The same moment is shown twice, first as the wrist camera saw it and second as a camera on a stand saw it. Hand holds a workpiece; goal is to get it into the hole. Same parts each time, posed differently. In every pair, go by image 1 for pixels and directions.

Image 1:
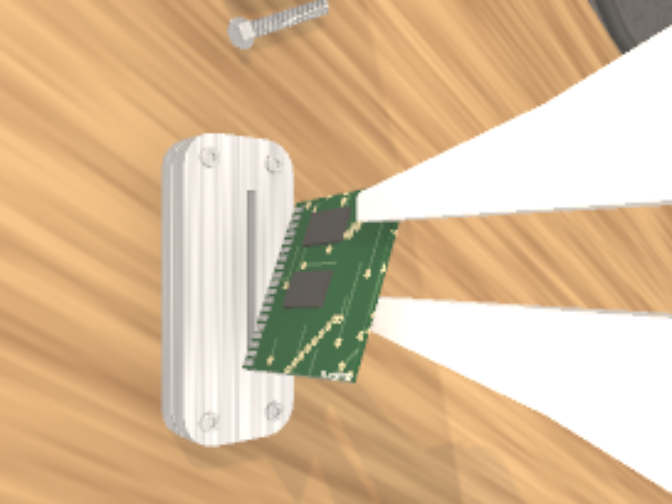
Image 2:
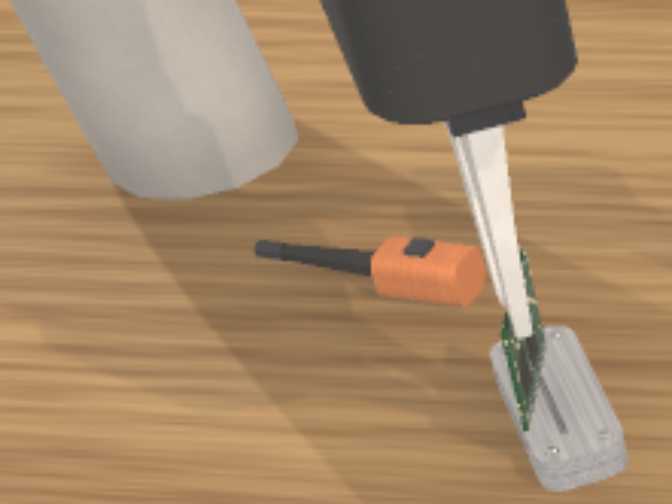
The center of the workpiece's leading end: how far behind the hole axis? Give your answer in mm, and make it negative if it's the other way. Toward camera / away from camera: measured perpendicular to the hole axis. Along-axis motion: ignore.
3
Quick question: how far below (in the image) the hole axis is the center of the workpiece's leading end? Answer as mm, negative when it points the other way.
1
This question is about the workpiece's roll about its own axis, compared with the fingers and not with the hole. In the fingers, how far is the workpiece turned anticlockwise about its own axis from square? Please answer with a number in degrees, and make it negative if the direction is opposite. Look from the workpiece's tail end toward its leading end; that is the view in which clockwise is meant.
-23
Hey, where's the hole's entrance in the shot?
(251, 279)
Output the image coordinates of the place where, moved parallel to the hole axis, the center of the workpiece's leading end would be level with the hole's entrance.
(263, 283)

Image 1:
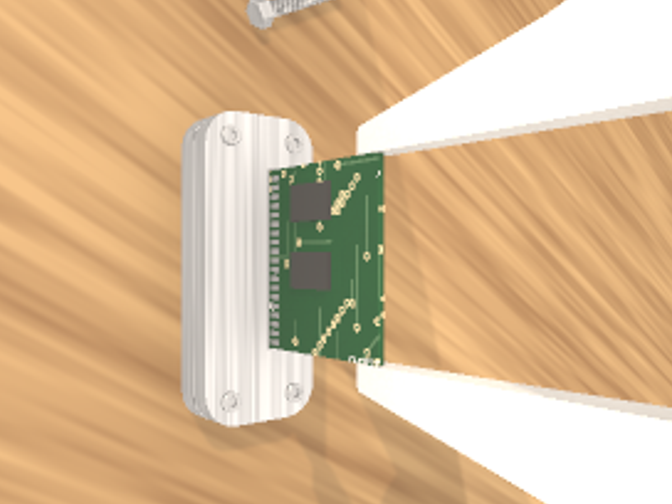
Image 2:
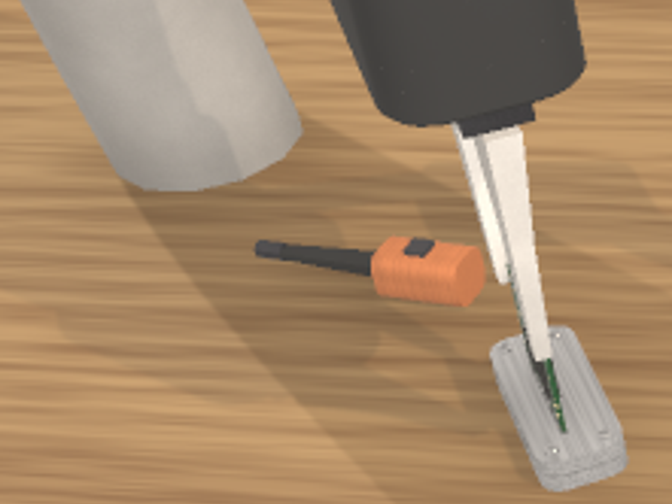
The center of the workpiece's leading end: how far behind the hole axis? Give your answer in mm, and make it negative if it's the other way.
0
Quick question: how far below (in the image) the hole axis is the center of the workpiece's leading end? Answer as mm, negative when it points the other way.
0
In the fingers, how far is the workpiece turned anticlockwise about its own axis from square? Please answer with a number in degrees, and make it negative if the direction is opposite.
0
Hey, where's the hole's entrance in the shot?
(271, 259)
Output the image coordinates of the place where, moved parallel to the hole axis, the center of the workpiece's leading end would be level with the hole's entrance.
(271, 259)

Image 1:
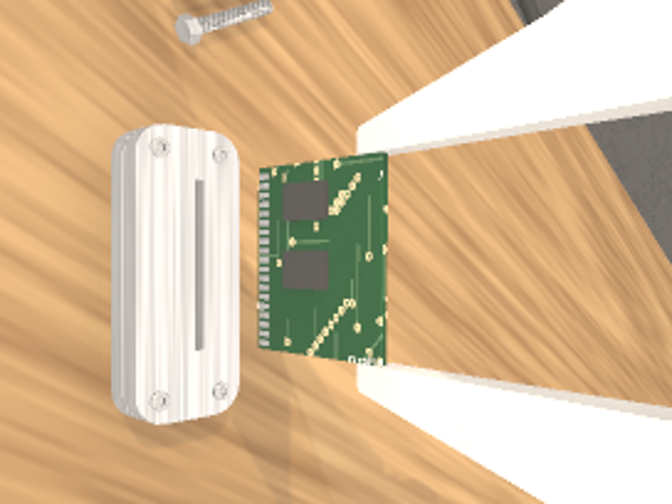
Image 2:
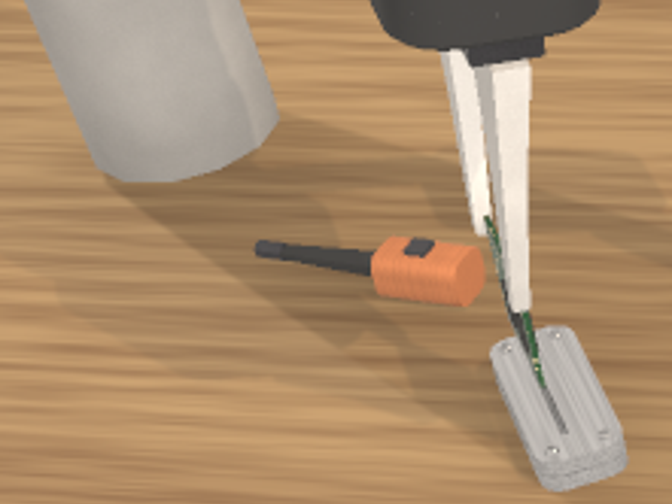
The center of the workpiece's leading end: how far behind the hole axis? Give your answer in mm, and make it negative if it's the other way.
3
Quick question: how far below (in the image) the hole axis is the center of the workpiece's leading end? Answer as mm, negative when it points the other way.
-2
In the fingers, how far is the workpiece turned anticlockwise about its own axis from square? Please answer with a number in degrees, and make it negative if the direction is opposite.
0
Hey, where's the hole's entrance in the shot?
(199, 264)
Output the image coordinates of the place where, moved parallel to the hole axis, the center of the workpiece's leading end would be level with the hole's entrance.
(211, 258)

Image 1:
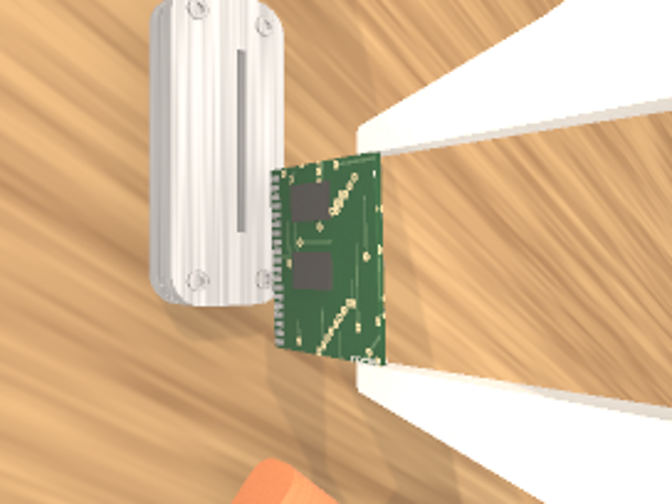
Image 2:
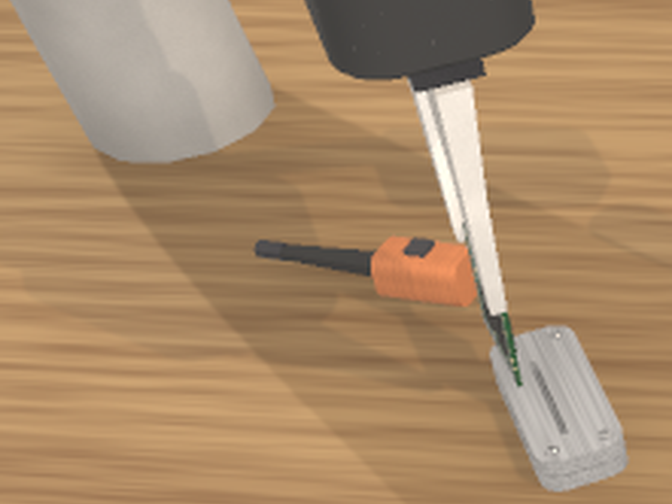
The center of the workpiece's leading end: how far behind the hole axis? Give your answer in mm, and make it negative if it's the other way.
3
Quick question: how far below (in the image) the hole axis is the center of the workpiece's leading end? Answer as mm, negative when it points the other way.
27
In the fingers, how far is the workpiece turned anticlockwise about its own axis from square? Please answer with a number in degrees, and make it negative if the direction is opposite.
2
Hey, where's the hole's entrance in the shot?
(241, 141)
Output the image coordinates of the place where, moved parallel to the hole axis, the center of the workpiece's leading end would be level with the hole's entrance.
(270, 259)
